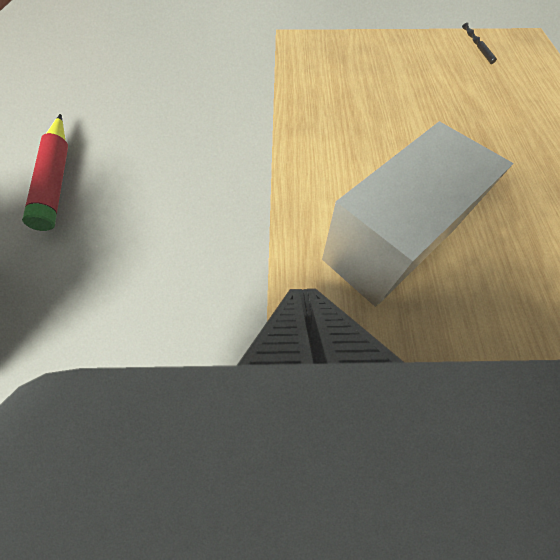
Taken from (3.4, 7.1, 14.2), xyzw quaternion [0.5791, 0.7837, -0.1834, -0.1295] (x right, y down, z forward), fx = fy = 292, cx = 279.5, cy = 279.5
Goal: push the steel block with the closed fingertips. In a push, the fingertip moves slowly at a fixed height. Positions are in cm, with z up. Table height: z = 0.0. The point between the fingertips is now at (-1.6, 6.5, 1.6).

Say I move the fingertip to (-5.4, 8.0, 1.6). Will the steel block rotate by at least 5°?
Yes

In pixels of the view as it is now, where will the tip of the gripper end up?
(350, 244)

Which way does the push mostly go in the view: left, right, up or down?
up

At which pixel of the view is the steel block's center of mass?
(406, 217)

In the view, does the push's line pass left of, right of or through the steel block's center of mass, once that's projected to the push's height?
Left of it

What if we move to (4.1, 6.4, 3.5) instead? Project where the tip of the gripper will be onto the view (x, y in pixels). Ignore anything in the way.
(256, 438)

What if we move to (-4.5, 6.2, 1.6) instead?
(311, 250)

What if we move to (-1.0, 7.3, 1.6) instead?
(316, 320)

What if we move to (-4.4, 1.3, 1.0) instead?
(223, 235)
